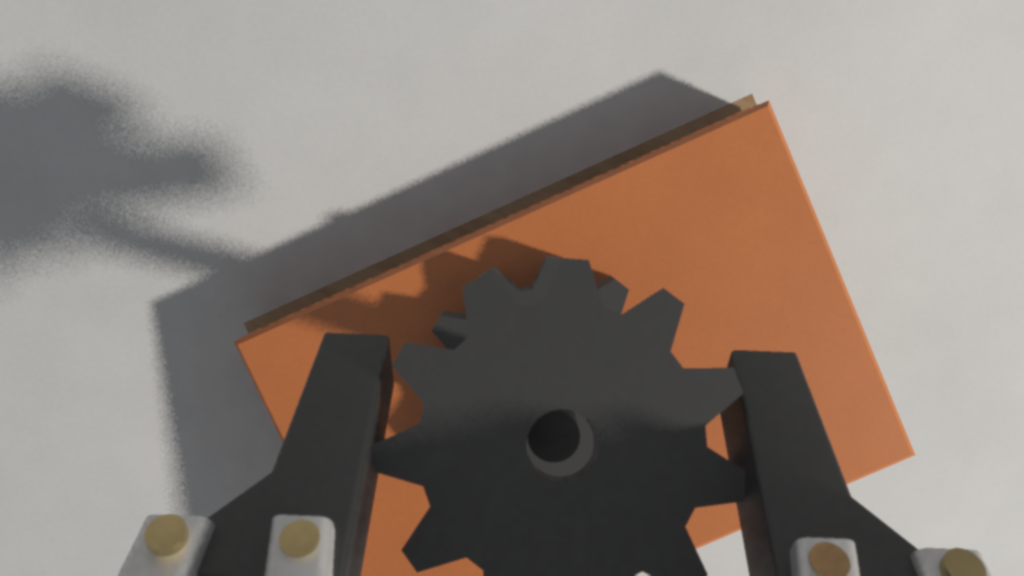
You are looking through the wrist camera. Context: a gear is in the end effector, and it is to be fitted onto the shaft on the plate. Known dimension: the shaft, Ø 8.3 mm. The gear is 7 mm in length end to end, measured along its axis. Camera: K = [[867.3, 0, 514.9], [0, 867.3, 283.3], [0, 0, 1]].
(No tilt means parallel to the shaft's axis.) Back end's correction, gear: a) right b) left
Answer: b
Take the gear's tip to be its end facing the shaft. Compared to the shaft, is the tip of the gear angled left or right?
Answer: Left.
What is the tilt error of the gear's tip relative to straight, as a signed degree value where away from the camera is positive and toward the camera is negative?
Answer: +12°
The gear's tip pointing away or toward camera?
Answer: away
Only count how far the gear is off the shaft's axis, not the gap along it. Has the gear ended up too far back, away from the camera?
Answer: No
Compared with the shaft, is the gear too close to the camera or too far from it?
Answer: Too close
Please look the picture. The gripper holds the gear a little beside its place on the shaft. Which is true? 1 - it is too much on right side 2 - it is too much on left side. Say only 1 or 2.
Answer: 1
